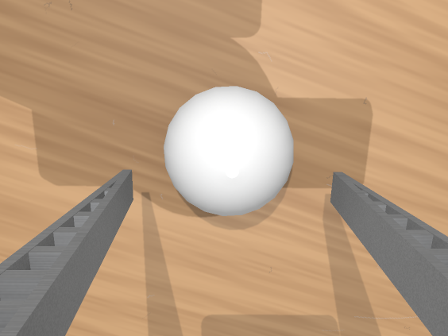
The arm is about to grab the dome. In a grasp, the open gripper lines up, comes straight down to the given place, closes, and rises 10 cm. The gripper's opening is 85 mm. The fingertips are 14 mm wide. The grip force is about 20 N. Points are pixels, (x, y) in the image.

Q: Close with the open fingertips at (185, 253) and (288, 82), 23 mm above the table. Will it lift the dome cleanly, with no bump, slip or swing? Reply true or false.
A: false
